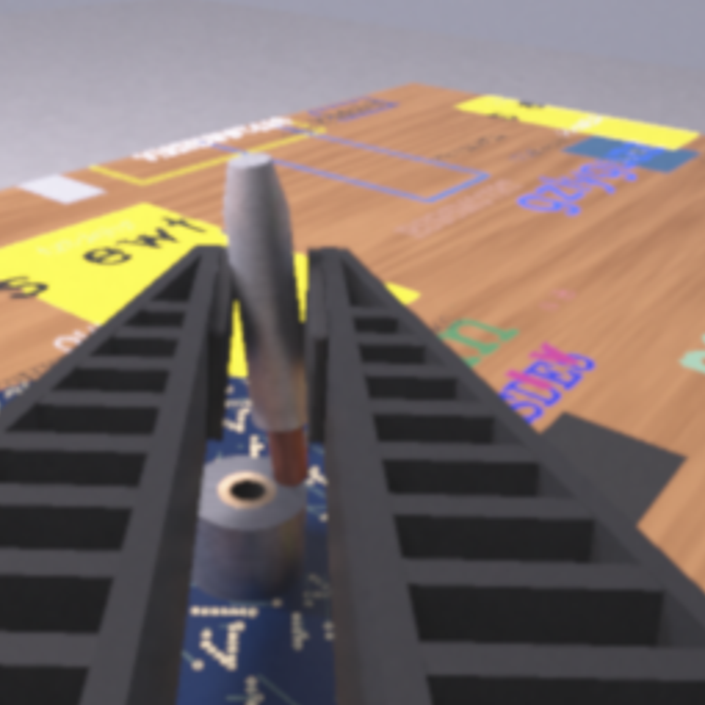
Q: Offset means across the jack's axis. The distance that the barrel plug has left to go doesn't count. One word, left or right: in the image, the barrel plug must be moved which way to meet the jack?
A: left
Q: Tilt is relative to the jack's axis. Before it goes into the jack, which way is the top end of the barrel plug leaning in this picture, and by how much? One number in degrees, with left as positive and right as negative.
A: 9°
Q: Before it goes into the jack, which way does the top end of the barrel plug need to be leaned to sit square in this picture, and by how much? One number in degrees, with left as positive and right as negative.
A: -9°
